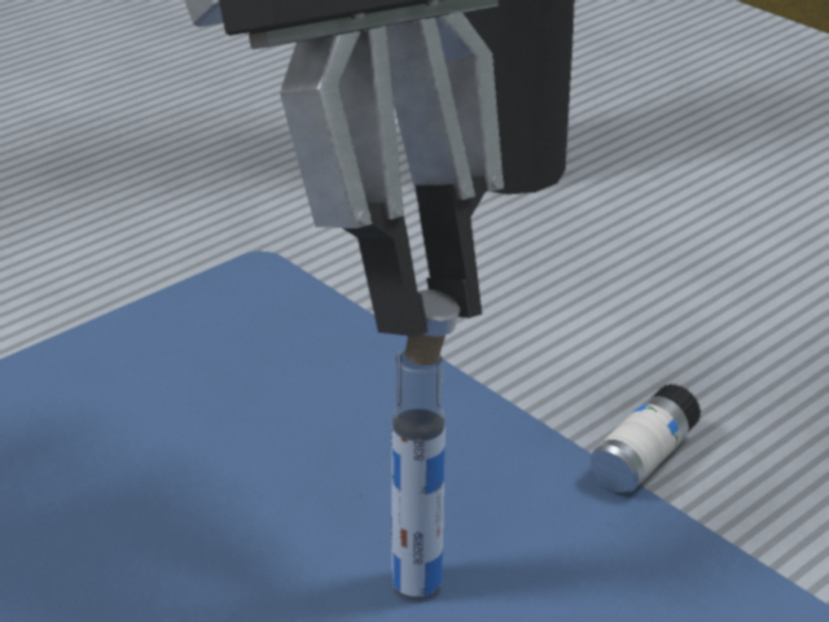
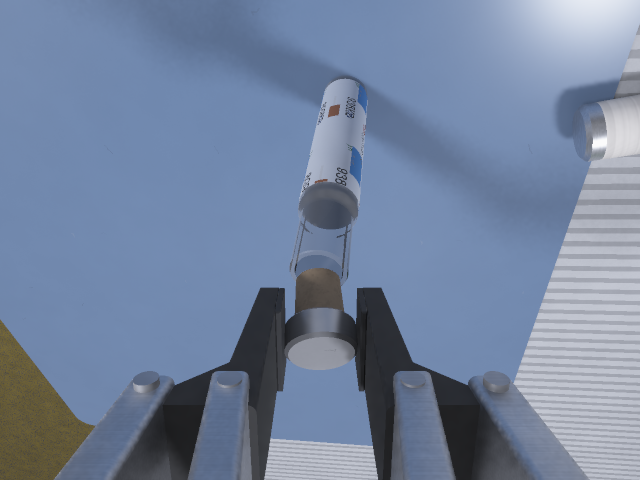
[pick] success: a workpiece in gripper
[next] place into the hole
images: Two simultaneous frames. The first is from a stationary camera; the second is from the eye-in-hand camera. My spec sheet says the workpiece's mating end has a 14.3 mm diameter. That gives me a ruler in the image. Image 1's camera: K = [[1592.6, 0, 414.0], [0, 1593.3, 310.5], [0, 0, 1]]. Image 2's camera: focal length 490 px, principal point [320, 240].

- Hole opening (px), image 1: [419, 358]
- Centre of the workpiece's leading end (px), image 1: [421, 355]
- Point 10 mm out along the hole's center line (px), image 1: [419, 336]
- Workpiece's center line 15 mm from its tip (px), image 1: [429, 323]
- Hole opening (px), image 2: [318, 272]
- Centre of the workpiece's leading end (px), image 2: [317, 281]
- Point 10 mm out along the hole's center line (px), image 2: [314, 297]
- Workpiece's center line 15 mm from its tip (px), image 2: [320, 324]
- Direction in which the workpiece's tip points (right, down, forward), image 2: [-0.04, -0.75, 0.67]
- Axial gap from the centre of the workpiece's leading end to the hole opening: 0.23 cm
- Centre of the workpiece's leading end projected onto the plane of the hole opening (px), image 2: [318, 276]
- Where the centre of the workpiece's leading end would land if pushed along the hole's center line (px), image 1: [421, 360]

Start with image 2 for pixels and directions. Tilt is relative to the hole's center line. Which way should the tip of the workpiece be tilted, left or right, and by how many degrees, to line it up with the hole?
Right, 9 degrees

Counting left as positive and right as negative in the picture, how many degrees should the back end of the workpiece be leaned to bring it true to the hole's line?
9°

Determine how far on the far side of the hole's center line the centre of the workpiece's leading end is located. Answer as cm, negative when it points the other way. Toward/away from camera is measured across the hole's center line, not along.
0.16

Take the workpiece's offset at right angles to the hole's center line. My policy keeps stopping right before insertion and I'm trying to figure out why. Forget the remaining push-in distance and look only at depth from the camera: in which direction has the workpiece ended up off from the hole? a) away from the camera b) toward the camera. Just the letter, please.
a

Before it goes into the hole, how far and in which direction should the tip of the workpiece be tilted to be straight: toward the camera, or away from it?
5° away from the camera

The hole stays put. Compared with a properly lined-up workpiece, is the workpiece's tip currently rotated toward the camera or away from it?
The tip is rotated 5° toward the camera.
